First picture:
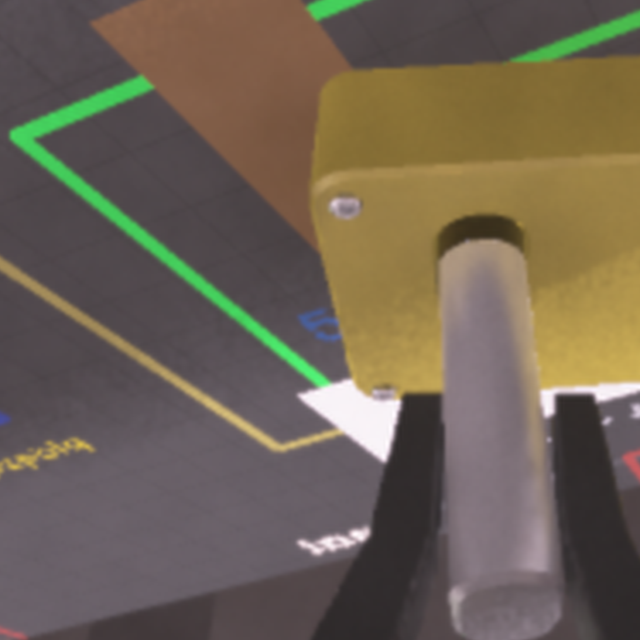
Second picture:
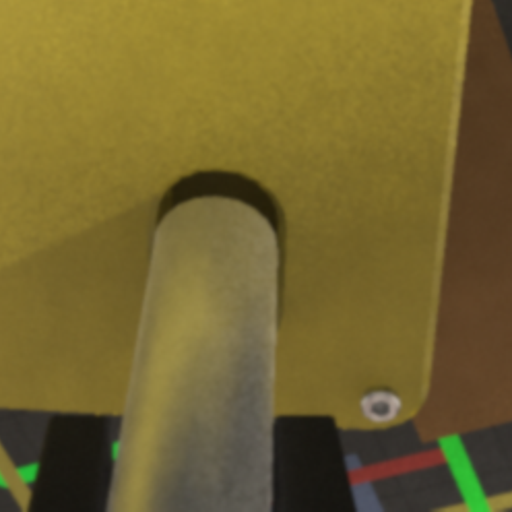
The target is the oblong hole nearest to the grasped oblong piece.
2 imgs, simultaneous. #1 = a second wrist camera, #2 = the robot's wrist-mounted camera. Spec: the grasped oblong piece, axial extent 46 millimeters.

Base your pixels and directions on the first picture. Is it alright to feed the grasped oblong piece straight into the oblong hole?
Yes. It's lined up and straight, so push it straight in.
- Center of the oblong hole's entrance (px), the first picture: (481, 267)
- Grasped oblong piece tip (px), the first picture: (482, 282)
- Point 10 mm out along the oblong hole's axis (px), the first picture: (486, 322)
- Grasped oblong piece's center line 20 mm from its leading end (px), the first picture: (491, 404)
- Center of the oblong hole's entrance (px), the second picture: (216, 268)
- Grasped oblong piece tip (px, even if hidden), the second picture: (215, 284)
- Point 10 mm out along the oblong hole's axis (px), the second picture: (210, 329)
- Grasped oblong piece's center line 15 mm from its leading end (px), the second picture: (206, 383)
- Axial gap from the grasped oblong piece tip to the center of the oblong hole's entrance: 2.9 mm
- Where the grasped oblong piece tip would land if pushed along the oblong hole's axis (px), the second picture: (217, 267)
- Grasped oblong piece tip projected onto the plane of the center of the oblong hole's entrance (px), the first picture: (481, 267)
